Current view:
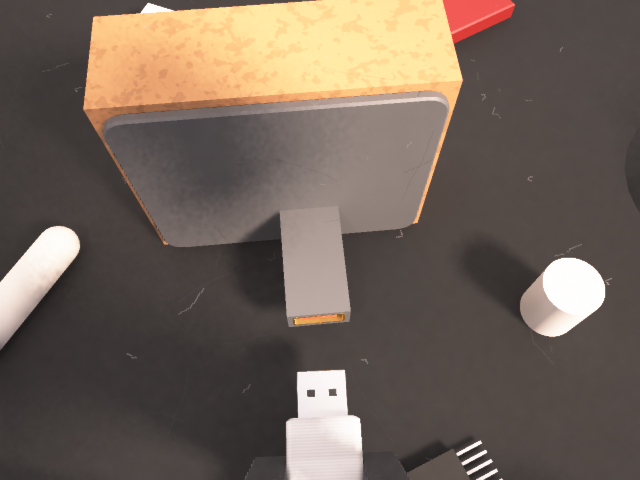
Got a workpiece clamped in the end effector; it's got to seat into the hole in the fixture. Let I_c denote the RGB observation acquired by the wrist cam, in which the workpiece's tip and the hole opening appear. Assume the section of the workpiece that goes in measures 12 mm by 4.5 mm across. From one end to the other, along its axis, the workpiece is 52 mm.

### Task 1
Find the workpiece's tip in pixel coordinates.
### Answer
[321, 373]

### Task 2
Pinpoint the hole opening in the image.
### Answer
[319, 319]

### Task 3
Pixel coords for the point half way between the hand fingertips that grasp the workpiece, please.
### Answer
[325, 473]

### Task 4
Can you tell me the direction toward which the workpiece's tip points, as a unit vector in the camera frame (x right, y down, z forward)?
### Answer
[-0.04, -0.85, 0.52]

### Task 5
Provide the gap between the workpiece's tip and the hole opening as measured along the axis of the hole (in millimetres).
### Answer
14.0 mm

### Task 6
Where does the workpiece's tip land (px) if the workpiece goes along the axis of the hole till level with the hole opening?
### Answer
[316, 319]

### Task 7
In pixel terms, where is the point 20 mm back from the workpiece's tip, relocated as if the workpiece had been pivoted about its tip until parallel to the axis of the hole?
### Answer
[328, 457]

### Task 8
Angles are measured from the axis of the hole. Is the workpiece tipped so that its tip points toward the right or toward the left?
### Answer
Its tip points toward the right.

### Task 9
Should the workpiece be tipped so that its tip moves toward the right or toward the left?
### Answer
Its tip should move toward the left.

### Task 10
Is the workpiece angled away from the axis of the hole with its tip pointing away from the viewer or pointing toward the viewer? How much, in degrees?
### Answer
Away, 5.8°

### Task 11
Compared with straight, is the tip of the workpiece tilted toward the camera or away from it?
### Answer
The tip is tilted 5.8° away from the camera.
